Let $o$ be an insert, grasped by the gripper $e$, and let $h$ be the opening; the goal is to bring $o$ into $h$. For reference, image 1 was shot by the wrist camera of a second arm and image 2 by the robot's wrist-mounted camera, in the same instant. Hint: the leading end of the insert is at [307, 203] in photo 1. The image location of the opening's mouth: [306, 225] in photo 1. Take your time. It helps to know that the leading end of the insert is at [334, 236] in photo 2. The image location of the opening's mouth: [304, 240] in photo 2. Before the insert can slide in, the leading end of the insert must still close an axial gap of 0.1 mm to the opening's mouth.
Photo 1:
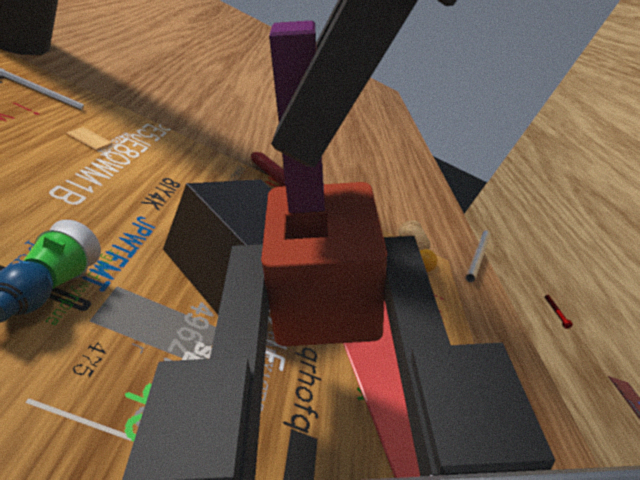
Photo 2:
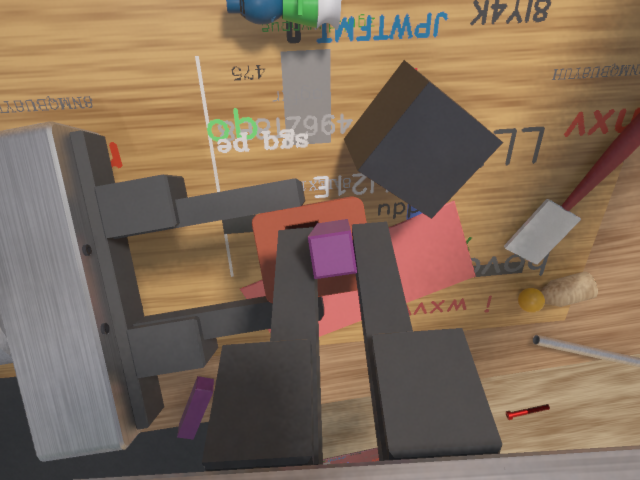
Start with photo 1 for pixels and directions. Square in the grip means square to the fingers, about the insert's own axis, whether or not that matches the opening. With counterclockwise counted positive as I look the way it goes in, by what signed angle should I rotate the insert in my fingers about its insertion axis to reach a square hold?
-4.1°
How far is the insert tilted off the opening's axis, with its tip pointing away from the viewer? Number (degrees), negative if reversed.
0.0
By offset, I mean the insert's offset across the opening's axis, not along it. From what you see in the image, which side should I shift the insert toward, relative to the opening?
The left
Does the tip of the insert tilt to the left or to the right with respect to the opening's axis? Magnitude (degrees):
0.0°
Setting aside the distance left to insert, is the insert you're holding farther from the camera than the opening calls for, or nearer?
Farther
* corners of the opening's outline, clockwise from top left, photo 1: [285, 214], [326, 212], [328, 236], [284, 238]
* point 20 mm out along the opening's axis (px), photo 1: [301, 172]
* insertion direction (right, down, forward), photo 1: [0.06, 0.79, 0.61]
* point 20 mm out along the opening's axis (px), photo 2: [300, 246]
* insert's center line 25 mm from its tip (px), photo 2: [334, 242]
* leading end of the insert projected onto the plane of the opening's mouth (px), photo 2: [334, 236]
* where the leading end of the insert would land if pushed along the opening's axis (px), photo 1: [307, 204]
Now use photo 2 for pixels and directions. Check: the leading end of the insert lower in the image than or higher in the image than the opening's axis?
higher
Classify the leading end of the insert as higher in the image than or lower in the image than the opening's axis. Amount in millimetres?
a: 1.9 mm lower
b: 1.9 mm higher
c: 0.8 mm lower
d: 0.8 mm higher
b
